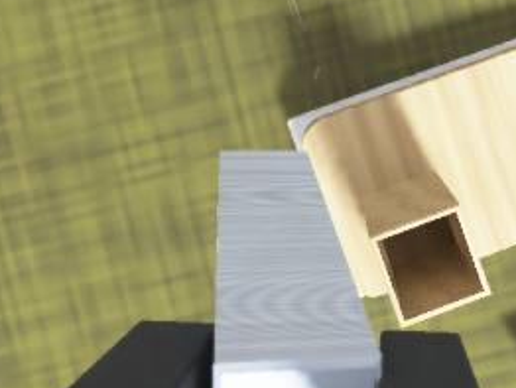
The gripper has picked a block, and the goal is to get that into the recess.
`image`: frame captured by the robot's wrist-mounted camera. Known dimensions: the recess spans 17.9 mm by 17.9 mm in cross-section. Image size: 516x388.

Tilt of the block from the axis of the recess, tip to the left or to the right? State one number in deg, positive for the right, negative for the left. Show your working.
Tip at (262, 191)
50 mm back along its center line: (276, 294)
If it were straight, that would be at (232, 255)
The difference has a component of 43.8 px to the right
At about 6.97 px/mm, that's 43.8 / 6.97 = 6.3 mm
Its rear end leans asin(6.3 / 50) = 7° that way, so its tip points to the left
=> -7
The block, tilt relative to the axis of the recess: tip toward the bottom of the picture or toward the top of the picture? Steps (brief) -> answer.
Tip at (262, 191)
50 mm back along its center line: (276, 294)
If it were straight, that would be at (232, 255)
The difference has a component of 41.7 px toward the bottom of the picture
At about 6.9 px/mm, that's 41.7 / 6.9 = 6.0 mm
Its rear end leans asin(6.0 / 50) = 7° that way, so its tip points toward the top of the picture
=> Up
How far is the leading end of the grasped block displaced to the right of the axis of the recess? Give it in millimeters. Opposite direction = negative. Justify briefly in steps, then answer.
Tip at (262, 191), recess at (430, 266)
Gap along the axis ≈ 3.8 mm
Pushed straight in, it lands at (263, 187)
Its miss has a component of 166.8 px to the left
Scale that way ≈ 4.8 px/mm
Offset = 166.8 / 4.8 = 34.8 mm
=> -34.8
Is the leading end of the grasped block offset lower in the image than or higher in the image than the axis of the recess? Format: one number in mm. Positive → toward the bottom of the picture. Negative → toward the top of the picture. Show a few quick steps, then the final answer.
Tip at (262, 191), recess at (430, 266)
Gap along the axis ≈ 3.8 mm
Pushed straight in, it lands at (263, 187)
Its miss has a component of 81.2 px toward the top of the picture
Scale that way ≈ 4.79 px/mm
Offset = 81.2 / 4.79 = 17.0 mm
=> -17.0
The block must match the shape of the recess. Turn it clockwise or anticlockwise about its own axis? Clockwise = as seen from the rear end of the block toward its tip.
Anticlockwise
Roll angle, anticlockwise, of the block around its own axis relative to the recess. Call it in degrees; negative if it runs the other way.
-22
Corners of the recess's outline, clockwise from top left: (376, 241), (456, 211), (484, 291), (404, 321)
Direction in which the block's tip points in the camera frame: [-0.19, -0.12, 0.97]
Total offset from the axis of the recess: 38.7 mm
